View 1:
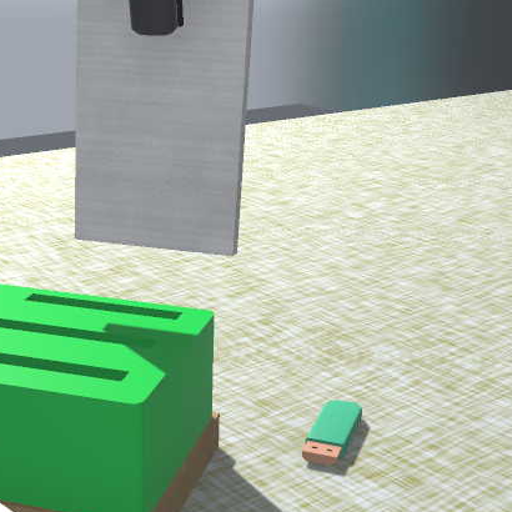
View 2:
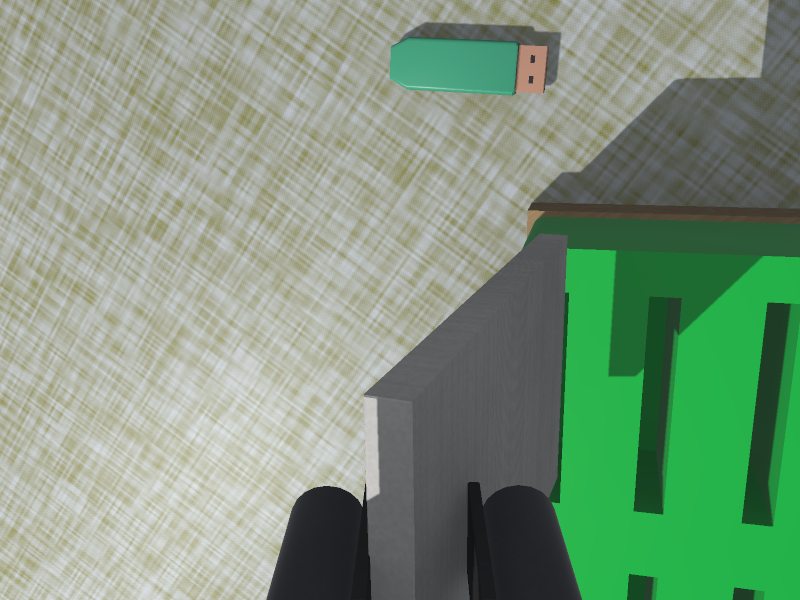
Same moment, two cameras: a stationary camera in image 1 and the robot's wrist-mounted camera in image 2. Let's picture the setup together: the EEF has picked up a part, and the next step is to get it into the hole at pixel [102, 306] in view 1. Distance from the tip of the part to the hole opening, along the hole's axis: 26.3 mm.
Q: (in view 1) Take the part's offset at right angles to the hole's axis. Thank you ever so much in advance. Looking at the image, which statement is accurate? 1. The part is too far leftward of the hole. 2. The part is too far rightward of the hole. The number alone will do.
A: 2
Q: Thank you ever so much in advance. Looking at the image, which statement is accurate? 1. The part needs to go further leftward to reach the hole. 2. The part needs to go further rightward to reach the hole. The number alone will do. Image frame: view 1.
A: 1
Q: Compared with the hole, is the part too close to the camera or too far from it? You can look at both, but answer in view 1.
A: Too close
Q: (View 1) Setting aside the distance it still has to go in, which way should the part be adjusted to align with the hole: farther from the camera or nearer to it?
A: Farther
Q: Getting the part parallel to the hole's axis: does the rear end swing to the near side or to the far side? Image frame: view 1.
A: Near side
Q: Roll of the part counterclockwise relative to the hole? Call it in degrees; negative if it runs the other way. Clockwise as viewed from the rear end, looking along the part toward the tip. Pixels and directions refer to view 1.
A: 0
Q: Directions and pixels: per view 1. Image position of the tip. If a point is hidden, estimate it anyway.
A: [154, 246]
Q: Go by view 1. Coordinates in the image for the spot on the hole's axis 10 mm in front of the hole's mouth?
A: [101, 281]
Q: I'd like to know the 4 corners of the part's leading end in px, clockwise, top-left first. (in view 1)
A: [74, 239], [81, 236], [237, 253], [232, 256]
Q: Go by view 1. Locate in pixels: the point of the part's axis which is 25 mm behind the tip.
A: [157, 176]
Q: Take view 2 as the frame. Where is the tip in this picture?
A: [549, 360]
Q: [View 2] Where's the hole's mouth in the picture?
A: [549, 400]
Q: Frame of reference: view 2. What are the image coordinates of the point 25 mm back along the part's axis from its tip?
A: [524, 400]
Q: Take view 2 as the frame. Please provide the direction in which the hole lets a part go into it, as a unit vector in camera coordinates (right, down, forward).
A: [0.24, -0.28, 0.93]
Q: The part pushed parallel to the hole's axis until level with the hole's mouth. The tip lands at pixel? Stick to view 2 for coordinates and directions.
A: [555, 325]
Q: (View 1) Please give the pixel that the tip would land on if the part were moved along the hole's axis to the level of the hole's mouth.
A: [155, 313]
